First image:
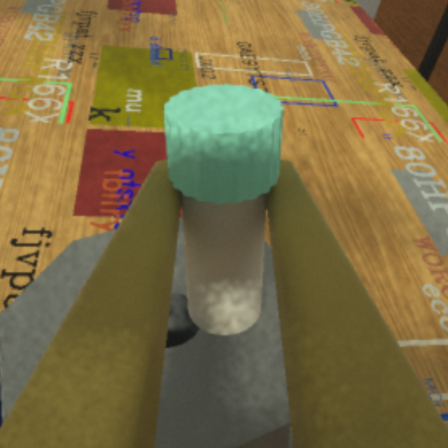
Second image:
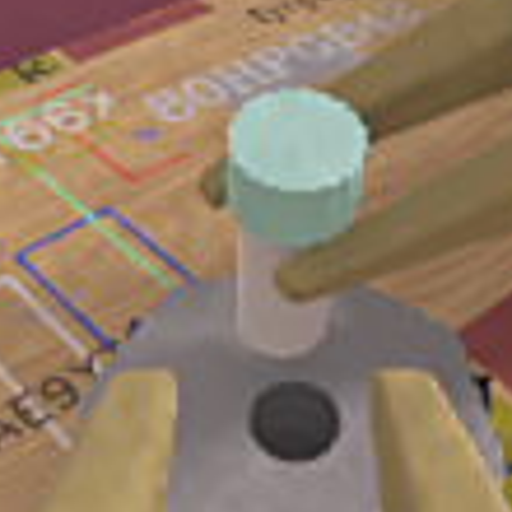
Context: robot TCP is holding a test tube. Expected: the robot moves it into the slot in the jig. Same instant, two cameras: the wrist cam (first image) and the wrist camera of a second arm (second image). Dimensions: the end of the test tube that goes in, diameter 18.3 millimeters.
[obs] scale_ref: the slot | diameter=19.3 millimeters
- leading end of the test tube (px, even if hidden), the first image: (224, 307)
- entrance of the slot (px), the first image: (167, 318)
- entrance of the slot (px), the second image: (295, 421)
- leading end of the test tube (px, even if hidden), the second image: (281, 321)
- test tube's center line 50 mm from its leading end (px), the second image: (295, 158)
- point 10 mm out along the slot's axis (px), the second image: (297, 397)
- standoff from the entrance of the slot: 11.6 mm
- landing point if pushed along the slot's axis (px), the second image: (279, 351)
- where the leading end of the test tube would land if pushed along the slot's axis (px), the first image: (224, 338)

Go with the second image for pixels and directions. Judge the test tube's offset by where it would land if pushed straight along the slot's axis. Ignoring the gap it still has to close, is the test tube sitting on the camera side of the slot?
No

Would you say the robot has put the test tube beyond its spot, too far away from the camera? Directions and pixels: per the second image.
Yes

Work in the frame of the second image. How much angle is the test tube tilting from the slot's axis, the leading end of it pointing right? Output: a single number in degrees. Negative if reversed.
0

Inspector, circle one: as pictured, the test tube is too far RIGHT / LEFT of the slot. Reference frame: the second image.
Left

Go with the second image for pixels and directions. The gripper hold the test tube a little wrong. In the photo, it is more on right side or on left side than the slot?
Left side
